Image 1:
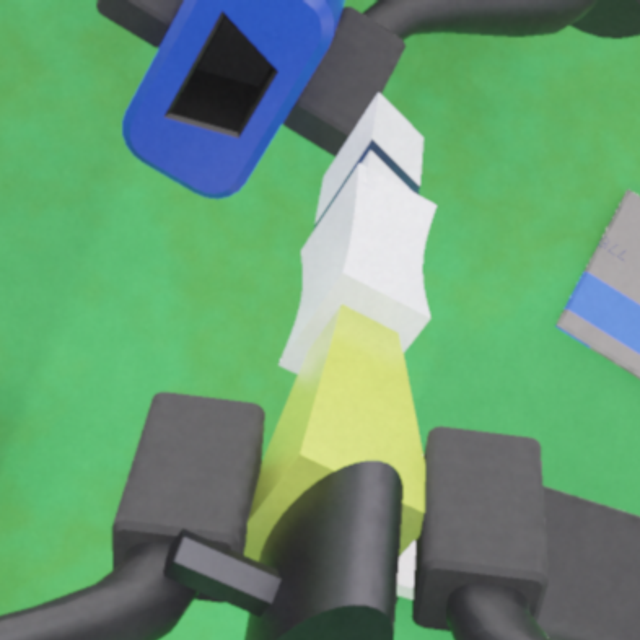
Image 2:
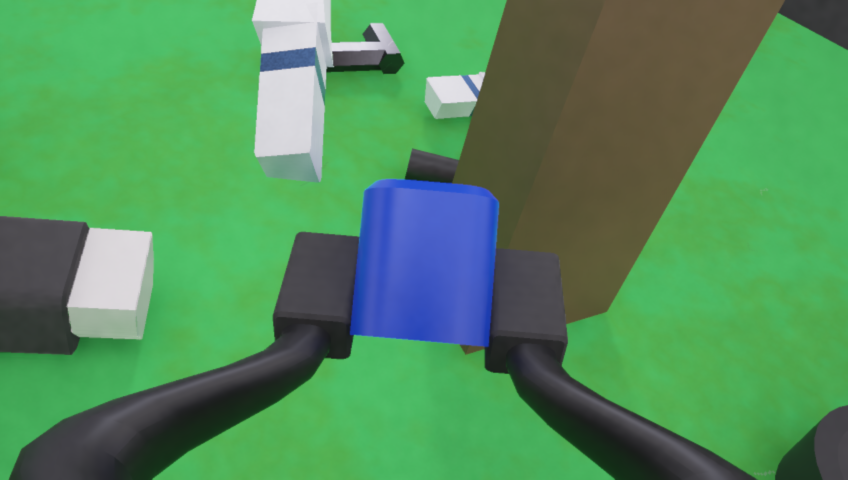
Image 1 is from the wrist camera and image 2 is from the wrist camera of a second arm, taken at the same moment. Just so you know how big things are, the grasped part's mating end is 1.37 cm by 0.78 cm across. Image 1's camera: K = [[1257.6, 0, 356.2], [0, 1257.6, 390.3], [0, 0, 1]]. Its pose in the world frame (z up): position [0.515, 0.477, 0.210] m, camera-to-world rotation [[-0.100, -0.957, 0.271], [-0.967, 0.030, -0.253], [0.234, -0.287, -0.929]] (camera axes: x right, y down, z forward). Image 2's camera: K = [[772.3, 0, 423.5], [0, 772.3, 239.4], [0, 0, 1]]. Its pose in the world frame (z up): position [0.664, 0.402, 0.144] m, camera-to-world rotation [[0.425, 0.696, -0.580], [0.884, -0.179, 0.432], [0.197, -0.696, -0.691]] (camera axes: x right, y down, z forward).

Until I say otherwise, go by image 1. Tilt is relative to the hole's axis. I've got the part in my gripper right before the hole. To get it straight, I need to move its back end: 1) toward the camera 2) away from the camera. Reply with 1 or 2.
1
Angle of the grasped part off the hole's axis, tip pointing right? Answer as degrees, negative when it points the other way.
-3
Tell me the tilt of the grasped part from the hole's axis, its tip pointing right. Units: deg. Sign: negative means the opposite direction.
-3
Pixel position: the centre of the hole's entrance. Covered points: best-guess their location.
[225, 85]
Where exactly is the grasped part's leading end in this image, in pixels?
[377, 148]
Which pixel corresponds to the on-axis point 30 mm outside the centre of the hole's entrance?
[177, 177]
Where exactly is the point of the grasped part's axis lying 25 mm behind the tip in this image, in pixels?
[363, 258]
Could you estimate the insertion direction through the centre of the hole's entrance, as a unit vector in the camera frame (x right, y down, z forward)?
[0.08, -0.53, 0.85]
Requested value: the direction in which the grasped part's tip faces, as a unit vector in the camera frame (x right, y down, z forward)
[0.08, -0.63, 0.77]
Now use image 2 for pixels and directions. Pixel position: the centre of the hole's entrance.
[428, 201]
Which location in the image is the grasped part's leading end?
[288, 167]
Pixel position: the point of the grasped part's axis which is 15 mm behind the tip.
[293, 69]
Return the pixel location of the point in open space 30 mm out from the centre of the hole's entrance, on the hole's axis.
[445, 5]
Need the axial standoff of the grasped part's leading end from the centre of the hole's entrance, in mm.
2.3 mm
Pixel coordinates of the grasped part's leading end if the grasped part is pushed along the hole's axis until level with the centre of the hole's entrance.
[286, 184]
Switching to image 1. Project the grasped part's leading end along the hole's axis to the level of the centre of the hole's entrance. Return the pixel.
[379, 141]
